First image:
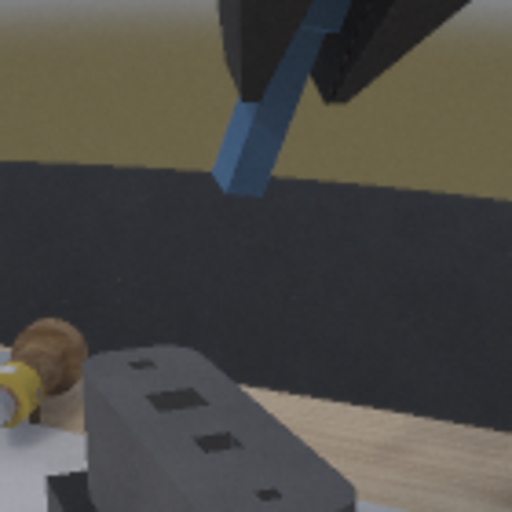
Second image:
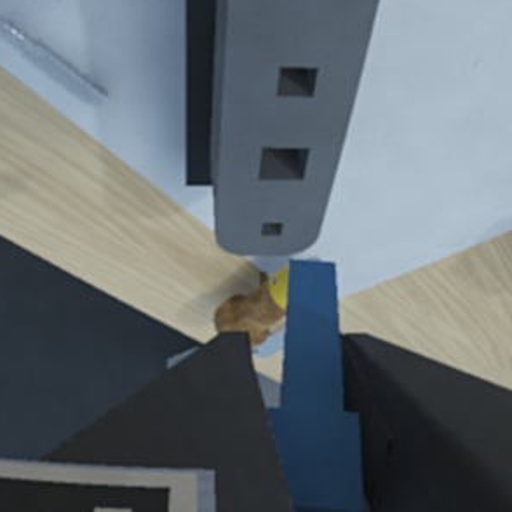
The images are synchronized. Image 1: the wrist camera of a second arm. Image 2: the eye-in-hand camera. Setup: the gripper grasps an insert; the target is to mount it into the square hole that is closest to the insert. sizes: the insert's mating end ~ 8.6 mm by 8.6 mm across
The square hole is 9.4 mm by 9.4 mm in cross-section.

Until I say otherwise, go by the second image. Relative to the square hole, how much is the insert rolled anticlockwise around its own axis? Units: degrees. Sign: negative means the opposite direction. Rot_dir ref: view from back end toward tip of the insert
3
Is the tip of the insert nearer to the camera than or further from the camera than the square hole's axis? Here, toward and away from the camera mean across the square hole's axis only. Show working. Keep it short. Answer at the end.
The second image: tip at [310, 279], square hole at [297, 82]
The first image: tip at [237, 184], square hole at [218, 442]
Let g be the gap along the axis, d the offset away from the second image's camera, and s the offset to the right in the second image
s ≈ -4.3 mm
In the second image it looks 35.9 mm out along the axis: 0.64 g + 0.77 d + 0.02 s = 35.9
In the first image it looks 53.8 mm out along the axis: 0.92 g + 0.31 d - 0.22 s = 53.8
Solving: g = 57.9 mm, d = -1.4 mm
Answer: Nearer
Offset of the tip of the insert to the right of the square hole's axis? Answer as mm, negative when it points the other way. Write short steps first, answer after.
Tip at [310, 279], square hole at [297, 82]
Gap along the axis ≈ 57.6 mm
Pushed straight in, it lands at [279, 81]
Its miss has a component of 17.7 px to the left
Scale that way ≈ 4.07 px/mm
Offset = 17.7 / 4.07 = 4.3 mm
Answer: -4.3
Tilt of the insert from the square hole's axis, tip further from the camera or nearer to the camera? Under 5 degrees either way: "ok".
Further
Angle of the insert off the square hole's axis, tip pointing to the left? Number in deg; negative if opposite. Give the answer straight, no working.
-4
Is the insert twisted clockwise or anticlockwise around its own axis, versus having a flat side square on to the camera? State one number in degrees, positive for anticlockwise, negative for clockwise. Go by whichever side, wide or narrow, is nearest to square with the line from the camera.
-5
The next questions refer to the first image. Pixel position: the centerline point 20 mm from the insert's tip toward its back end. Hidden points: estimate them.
[267, 101]
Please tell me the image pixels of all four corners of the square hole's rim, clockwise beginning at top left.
[191, 437], [230, 431], [245, 446], [205, 453]
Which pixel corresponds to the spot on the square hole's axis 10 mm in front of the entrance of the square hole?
[217, 400]
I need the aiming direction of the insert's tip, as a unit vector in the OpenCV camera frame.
[-0.32, 0.70, 0.63]
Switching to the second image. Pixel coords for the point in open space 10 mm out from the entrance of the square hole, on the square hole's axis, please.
[302, 108]
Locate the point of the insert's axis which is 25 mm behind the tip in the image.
[310, 370]
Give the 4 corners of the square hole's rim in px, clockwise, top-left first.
[280, 66], [318, 67], [313, 97], [276, 96]
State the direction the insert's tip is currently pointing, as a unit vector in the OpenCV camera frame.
[0.14, -0.54, 0.83]
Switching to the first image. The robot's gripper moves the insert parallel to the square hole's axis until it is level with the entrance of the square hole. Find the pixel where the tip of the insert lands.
[236, 439]
